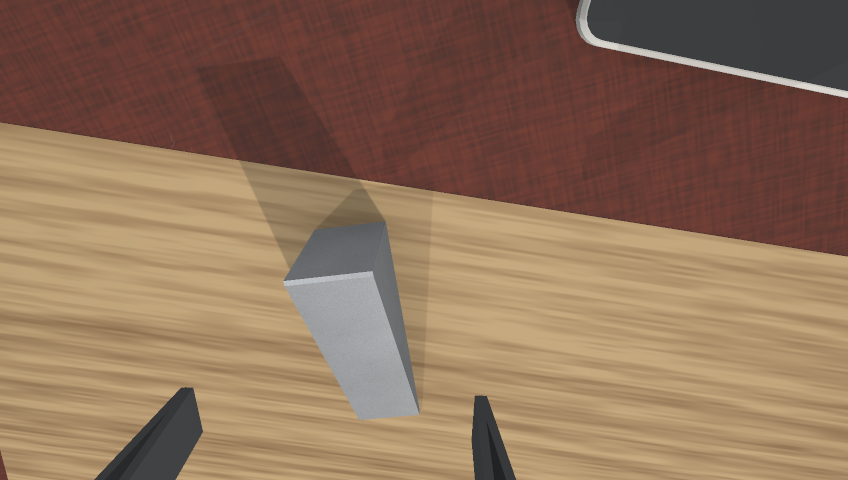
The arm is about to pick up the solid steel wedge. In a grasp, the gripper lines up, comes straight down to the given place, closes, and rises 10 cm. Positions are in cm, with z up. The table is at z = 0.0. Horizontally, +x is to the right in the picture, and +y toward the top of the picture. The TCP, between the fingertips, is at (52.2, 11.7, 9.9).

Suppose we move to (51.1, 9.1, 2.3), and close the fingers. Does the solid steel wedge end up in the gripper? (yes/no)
yes

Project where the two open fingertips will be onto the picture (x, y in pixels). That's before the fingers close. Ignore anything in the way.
(266, 326) and (430, 330)

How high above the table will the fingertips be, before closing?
2.3 cm

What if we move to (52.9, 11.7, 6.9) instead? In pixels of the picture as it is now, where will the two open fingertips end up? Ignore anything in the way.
(265, 339) and (488, 345)
